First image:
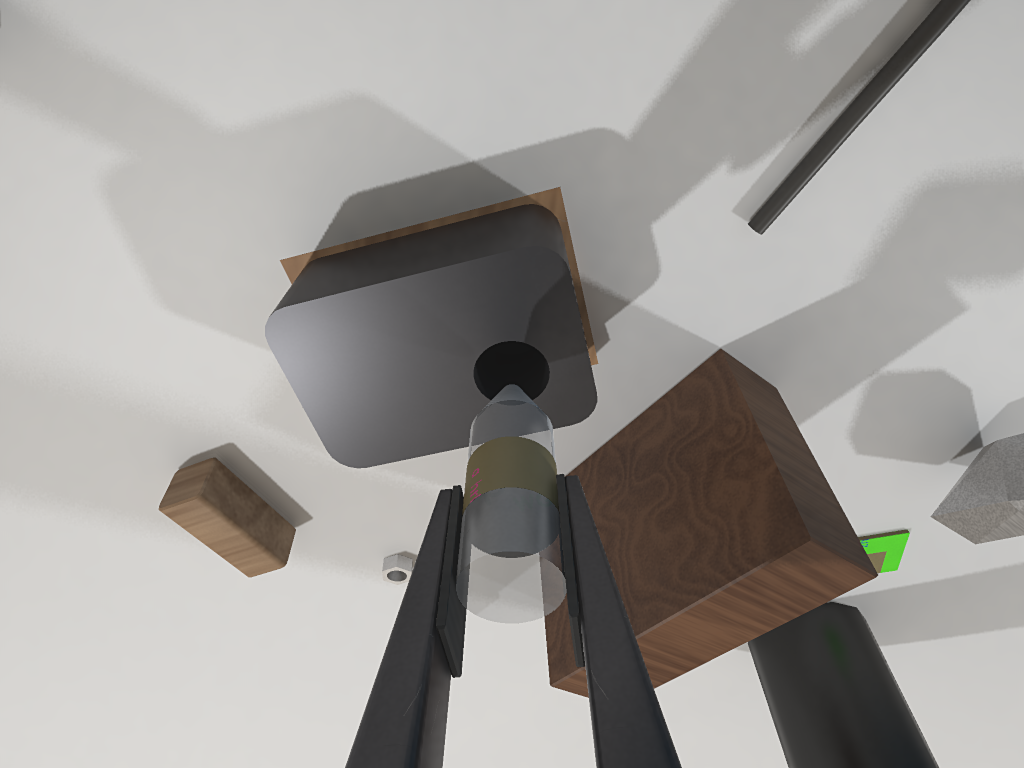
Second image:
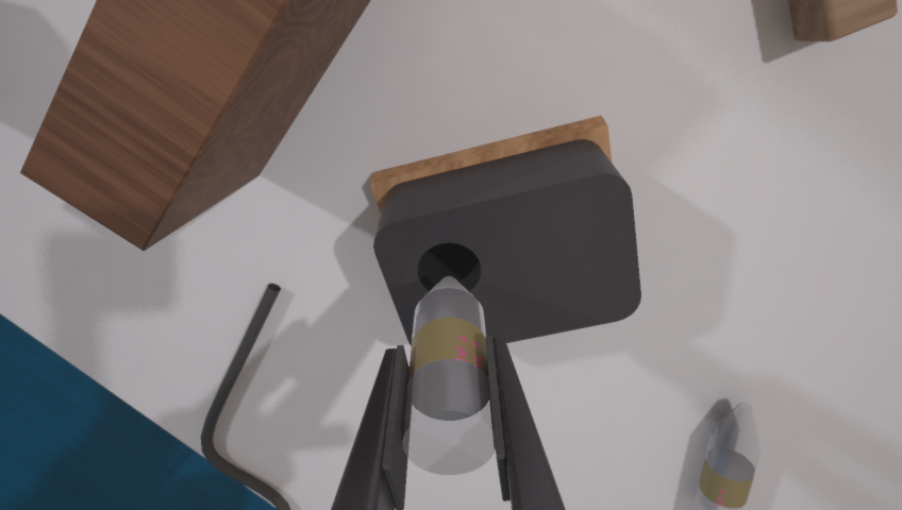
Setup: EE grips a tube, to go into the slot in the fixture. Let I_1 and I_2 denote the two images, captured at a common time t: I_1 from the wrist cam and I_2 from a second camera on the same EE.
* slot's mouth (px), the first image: (511, 374)
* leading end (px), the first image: (511, 392)
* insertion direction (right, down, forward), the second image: [0.00, -0.51, 0.86]
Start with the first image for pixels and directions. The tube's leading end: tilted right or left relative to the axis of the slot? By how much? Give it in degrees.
0°
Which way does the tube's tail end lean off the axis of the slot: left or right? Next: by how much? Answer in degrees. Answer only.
0°
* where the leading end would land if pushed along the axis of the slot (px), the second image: (449, 269)
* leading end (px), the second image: (449, 283)
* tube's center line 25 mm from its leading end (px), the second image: (449, 335)
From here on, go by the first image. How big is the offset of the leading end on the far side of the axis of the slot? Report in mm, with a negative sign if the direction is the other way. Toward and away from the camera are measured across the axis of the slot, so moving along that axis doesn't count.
0.5
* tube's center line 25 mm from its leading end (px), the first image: (511, 455)
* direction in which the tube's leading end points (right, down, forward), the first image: [0.00, -0.55, 0.83]
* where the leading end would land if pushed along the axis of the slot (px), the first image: (511, 375)
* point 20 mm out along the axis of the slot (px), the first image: (511, 419)
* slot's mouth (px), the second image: (449, 271)
